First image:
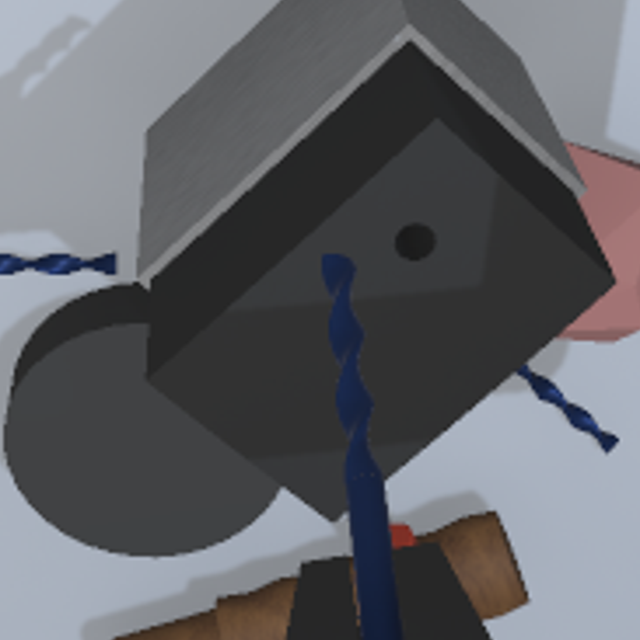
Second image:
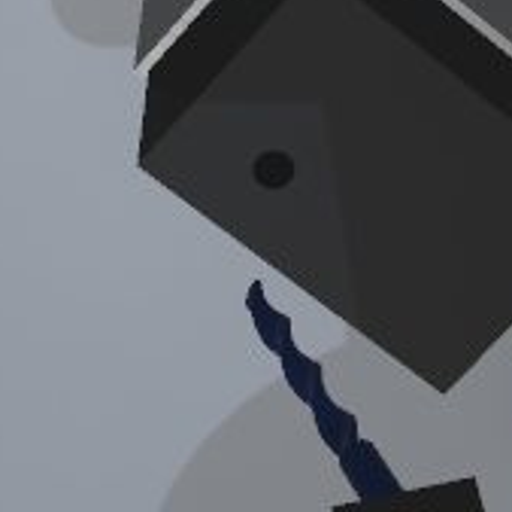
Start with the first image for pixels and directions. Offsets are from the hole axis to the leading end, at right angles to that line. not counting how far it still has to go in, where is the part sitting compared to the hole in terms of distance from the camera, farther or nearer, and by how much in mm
nearer, 4.9 mm
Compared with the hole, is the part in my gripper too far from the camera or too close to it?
It's too close to the camera.
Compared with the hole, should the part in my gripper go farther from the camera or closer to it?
It should go farther from the camera.
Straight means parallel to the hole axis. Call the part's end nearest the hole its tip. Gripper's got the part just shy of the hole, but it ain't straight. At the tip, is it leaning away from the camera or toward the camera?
Toward
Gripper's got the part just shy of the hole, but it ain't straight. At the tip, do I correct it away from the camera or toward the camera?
Away
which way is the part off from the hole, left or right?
left
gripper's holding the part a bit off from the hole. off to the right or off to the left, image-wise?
to the left
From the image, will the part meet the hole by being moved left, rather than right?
No
